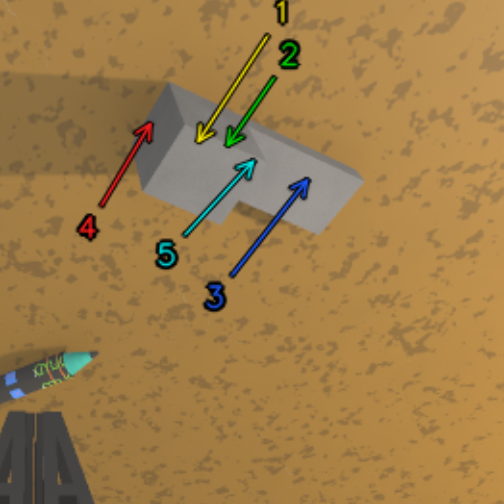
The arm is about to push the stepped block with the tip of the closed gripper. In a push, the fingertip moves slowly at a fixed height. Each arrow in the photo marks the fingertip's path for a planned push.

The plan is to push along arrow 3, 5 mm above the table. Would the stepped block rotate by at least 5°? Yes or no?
Yes
